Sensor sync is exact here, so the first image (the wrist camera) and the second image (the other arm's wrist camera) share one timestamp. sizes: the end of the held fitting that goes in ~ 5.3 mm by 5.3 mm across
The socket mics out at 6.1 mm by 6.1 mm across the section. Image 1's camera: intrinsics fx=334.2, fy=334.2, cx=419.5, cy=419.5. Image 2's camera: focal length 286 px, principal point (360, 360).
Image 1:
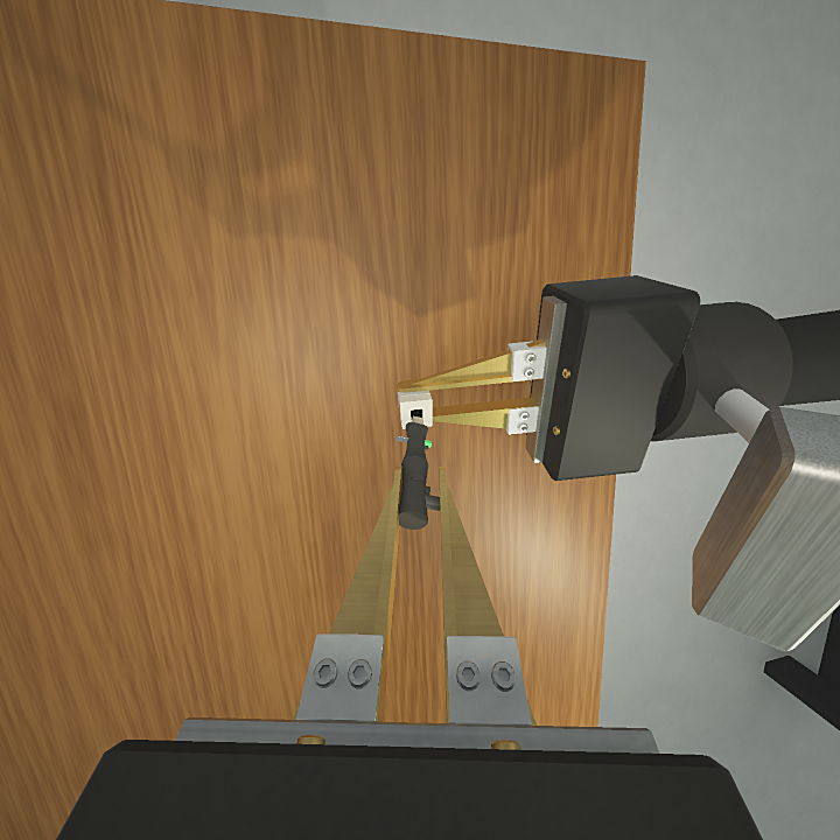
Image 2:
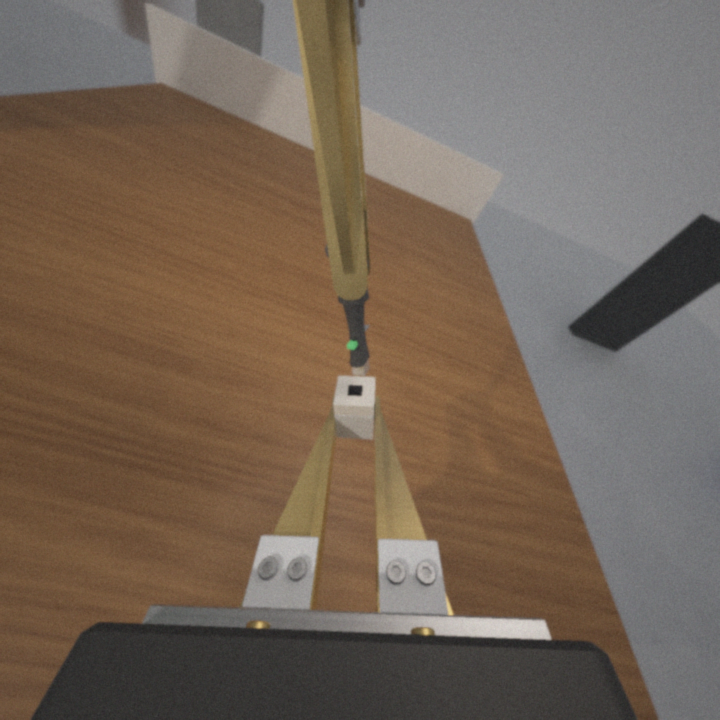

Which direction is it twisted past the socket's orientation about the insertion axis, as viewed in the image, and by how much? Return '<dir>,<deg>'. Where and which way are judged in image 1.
clockwise,17
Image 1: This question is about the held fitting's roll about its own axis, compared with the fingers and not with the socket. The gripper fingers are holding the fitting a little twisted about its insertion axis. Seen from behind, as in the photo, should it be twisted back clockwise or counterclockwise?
Counterclockwise
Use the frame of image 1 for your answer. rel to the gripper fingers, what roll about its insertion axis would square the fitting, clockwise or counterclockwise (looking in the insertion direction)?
counterclockwise
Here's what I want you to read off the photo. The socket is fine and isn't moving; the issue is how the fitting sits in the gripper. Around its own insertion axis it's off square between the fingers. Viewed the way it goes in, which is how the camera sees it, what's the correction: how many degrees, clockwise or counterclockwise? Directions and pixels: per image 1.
17 degrees counterclockwise
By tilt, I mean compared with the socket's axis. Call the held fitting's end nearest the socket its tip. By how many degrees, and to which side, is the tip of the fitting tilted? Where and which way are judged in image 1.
10° to the right
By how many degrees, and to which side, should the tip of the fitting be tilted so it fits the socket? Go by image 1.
10° to the left
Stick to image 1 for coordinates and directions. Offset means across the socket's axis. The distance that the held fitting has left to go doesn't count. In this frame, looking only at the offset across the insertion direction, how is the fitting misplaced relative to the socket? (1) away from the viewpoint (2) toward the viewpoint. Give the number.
2
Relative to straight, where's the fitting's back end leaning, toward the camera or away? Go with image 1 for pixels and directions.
It's leaning away from the camera.
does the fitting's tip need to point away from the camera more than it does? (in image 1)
yes
